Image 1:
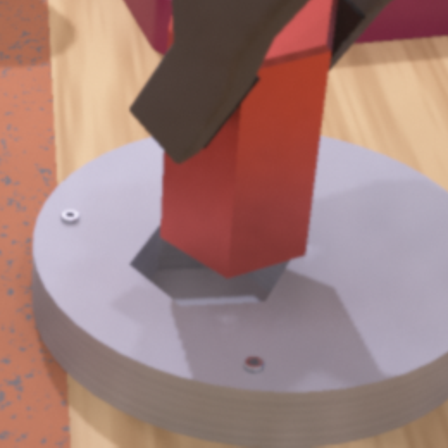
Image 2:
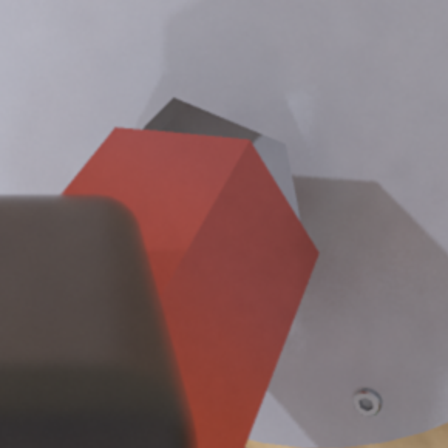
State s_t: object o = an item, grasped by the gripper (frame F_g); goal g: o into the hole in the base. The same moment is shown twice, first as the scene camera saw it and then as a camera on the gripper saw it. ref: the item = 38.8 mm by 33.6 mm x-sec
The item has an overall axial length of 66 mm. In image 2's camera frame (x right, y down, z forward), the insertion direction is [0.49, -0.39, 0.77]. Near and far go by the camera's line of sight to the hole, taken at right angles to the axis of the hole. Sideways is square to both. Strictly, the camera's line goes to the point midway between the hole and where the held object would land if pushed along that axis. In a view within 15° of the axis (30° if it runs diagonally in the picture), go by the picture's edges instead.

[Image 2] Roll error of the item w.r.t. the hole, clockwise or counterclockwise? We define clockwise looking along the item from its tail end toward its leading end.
counterclockwise
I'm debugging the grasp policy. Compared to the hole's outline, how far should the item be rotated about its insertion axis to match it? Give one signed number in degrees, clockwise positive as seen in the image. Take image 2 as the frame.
14°
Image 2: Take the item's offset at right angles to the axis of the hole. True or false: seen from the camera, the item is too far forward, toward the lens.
True
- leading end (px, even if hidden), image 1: [237, 218]
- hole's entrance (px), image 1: [211, 260]
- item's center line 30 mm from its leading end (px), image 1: [245, 127]
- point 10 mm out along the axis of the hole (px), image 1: [214, 225]
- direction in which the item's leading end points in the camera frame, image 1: [-0.08, 0.76, 0.64]
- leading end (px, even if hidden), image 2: [191, 230]
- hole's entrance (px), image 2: [201, 216]
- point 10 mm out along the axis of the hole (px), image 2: [172, 236]
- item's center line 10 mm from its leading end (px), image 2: [168, 269]
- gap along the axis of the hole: 12.6 mm
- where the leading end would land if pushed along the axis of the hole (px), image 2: [227, 204]
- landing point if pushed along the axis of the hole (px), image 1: [233, 263]
